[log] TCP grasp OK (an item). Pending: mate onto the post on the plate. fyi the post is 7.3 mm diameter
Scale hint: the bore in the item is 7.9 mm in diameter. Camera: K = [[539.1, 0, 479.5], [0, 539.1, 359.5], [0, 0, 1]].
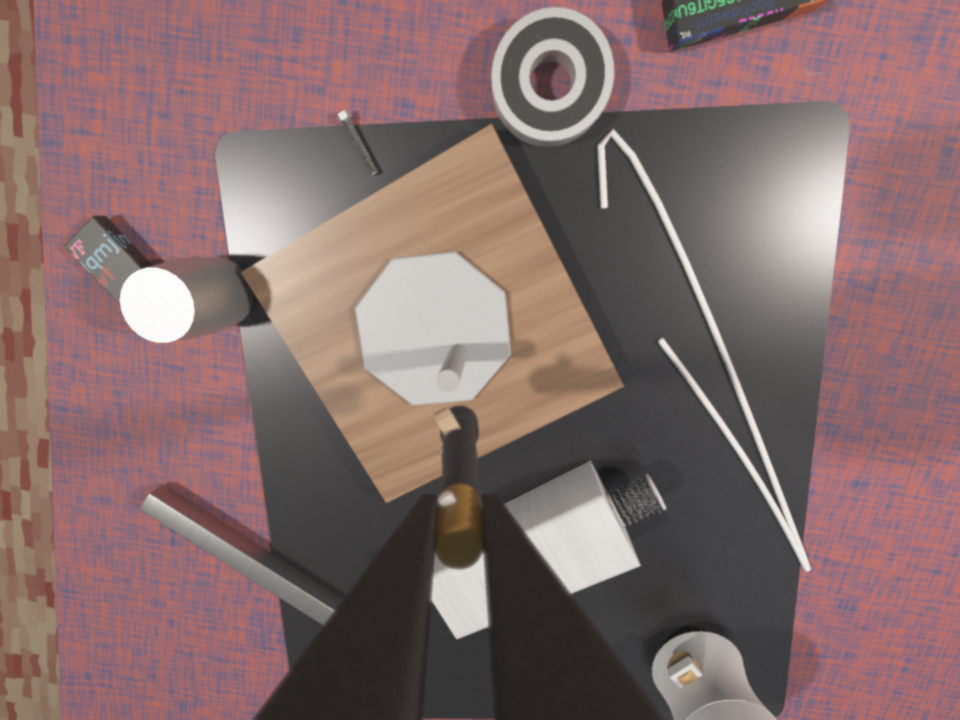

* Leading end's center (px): (459, 422)
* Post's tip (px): (447, 381)
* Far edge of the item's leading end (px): (454, 439)
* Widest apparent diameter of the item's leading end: 37 px
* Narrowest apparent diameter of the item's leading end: 35 px
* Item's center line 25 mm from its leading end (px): (459, 456)
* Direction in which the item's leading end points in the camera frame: [-0.04, -0.24, 0.97]
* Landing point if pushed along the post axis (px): (460, 418)
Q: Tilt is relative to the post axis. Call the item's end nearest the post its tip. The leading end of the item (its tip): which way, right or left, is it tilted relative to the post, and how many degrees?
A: Left, 4.5°
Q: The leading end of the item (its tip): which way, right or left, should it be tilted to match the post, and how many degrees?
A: Right, 4.5°
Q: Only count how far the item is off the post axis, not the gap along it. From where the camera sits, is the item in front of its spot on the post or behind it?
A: behind
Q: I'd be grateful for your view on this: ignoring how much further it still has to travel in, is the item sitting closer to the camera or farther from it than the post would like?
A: farther
